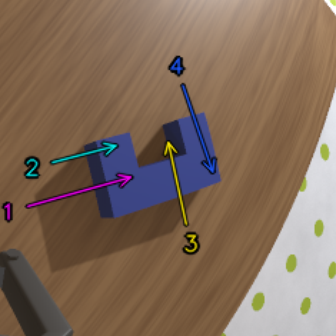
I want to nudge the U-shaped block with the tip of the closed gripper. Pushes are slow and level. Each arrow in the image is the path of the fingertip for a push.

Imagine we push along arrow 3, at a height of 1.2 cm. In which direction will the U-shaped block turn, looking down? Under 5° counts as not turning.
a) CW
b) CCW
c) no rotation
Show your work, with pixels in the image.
The push goes from (186, 224) to (168, 142).
In the image, it goes mostly up.
The center of mass is at (157, 168).
The push's line passes right of the center of mass.
Pushing up, right of the center of mass, turns it counterclockwise.
Answer: b
